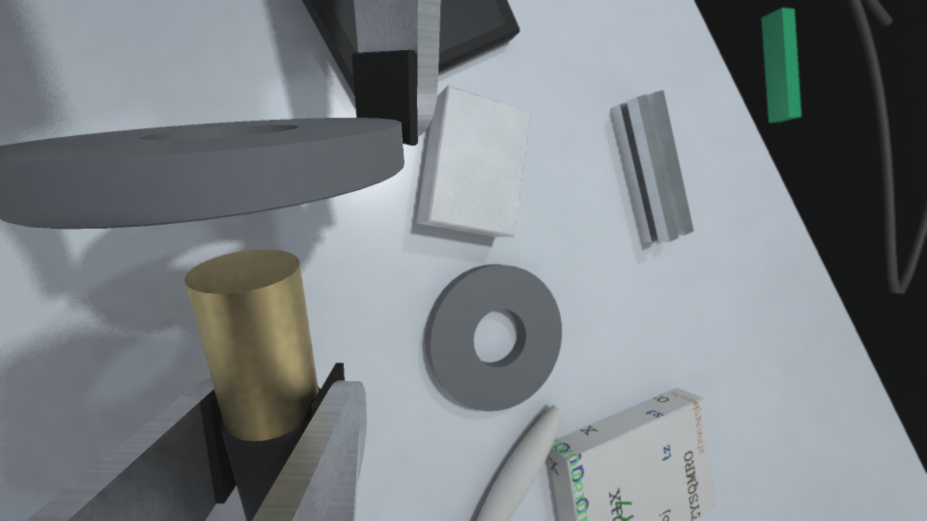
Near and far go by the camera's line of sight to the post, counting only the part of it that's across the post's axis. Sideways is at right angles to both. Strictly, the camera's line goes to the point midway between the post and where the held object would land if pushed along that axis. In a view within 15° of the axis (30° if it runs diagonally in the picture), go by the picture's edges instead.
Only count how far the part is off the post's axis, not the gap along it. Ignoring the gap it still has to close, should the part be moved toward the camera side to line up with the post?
Yes

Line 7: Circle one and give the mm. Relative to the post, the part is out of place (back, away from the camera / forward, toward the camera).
Back, away from the camera, 7 mm

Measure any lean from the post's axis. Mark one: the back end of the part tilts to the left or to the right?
left

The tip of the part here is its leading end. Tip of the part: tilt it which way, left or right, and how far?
2° to the left

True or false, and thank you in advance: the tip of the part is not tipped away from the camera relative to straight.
True

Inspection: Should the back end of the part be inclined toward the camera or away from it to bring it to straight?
The back end should be inclined 3° toward the camera.

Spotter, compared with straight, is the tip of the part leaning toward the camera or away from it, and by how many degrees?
Toward the camera, 3°

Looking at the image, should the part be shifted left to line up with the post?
Yes

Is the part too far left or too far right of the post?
right

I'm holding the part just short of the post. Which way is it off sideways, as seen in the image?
Right.
